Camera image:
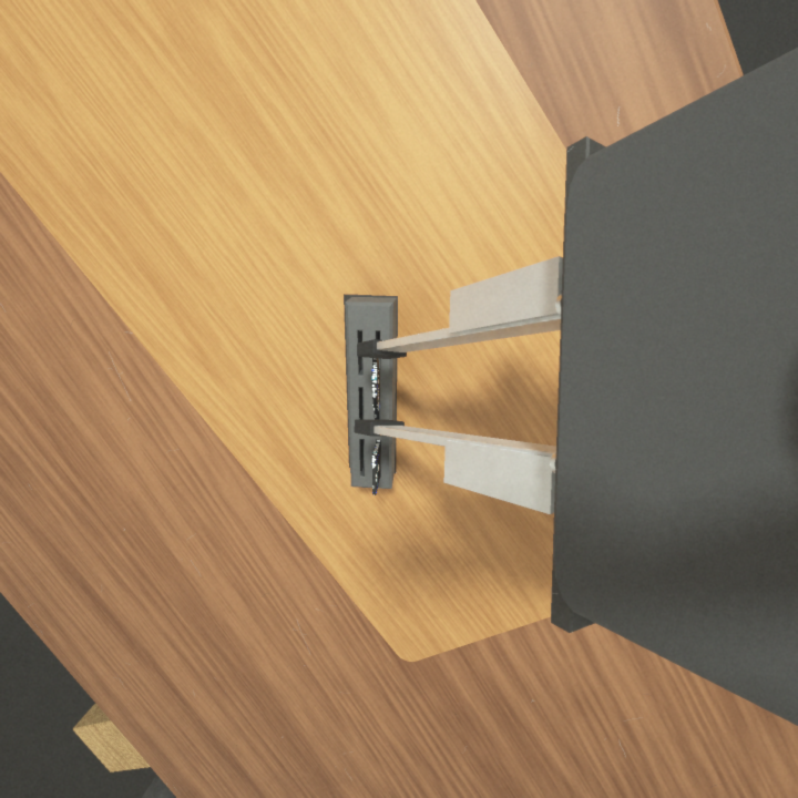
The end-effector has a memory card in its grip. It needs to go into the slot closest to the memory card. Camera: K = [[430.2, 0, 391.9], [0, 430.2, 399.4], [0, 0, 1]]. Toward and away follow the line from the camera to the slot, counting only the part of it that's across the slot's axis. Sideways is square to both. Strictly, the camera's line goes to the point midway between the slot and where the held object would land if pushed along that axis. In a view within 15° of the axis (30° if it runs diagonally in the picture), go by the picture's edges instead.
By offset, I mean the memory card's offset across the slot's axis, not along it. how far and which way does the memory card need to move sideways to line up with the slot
0.9 mm left
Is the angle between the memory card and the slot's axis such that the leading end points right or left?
Left
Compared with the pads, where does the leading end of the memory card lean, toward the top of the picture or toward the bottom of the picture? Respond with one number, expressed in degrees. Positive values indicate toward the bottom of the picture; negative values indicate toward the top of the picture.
-44
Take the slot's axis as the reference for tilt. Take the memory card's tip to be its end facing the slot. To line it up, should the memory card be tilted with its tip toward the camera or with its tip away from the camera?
Tilt it 20° with its tip away from the camera.
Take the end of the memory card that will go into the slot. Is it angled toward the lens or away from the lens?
Toward the lens
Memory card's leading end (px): [376, 360]
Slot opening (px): [377, 353]
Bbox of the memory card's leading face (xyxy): [373, 341, 380, 378]
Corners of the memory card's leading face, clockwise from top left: [373, 341], [377, 341], [380, 378], [376, 378]
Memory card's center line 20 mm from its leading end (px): [376, 387]
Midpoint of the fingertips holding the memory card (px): [371, 388]
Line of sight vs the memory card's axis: 39°
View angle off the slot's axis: 16°
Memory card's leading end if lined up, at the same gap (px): [374, 360]
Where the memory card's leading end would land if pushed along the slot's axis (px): [379, 354]
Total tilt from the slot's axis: 24°
